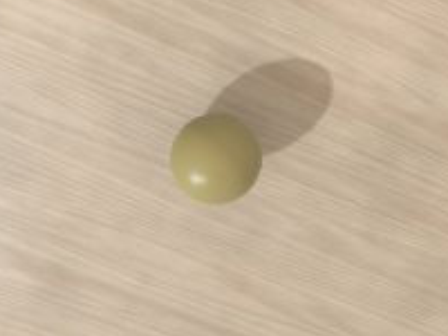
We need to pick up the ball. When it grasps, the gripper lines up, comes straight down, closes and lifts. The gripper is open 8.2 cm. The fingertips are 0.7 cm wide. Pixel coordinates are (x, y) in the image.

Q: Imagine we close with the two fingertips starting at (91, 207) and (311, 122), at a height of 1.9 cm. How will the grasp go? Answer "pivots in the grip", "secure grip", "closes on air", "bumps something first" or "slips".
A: secure grip
